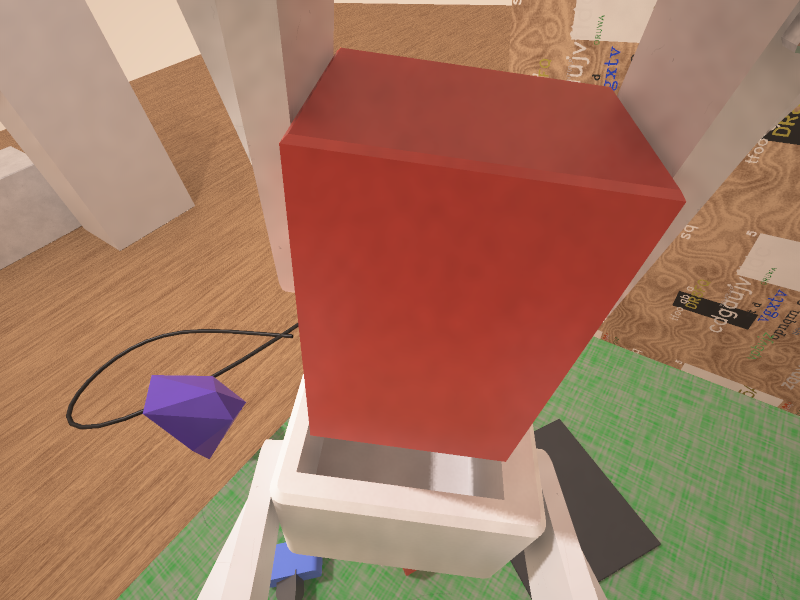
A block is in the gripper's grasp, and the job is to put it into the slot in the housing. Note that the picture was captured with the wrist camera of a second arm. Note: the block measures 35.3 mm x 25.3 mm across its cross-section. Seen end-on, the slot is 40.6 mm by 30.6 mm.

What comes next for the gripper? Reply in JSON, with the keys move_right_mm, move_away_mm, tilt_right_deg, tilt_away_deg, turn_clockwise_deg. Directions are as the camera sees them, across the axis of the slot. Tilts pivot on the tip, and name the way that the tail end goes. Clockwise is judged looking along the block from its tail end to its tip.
{"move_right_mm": 0.0, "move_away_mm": 0.0, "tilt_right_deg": 0, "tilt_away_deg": 0, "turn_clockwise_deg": 0}

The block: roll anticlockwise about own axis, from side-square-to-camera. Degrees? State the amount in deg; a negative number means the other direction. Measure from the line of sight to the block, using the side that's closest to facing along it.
7
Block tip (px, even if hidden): (412, 389)
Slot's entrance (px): (407, 414)
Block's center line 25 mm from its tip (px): (432, 305)
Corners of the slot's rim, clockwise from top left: (329, 346), (494, 369), (504, 500), (296, 472)
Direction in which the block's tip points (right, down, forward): [-0.10, 0.68, 0.72]
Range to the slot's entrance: 9.6 cm
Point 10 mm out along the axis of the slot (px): (412, 390)
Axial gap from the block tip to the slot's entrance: 10 mm
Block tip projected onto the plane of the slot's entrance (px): (407, 414)
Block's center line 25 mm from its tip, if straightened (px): (432, 305)
